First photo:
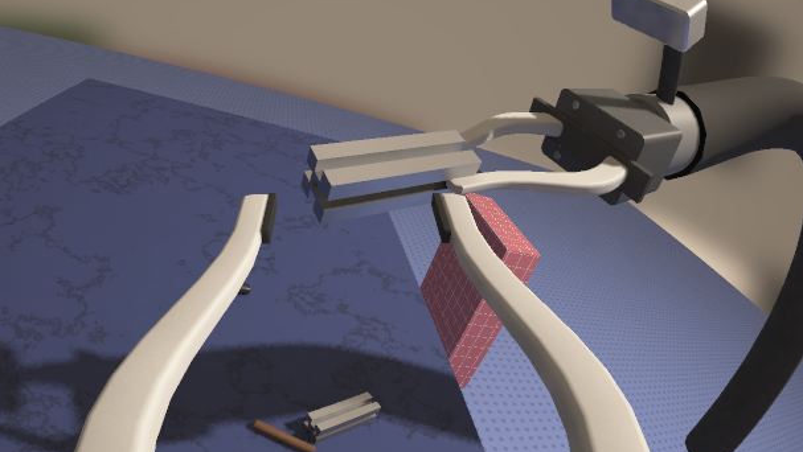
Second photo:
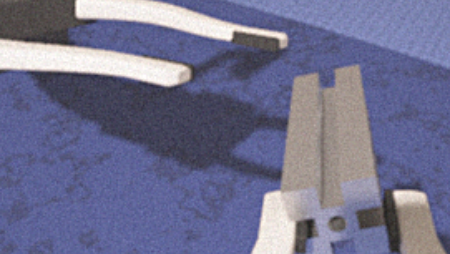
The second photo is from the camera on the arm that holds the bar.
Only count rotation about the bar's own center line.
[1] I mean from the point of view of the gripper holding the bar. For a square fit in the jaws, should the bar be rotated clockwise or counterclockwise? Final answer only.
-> Clockwise

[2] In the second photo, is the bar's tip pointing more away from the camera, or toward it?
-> Away

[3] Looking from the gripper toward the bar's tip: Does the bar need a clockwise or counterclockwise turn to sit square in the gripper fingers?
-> Clockwise
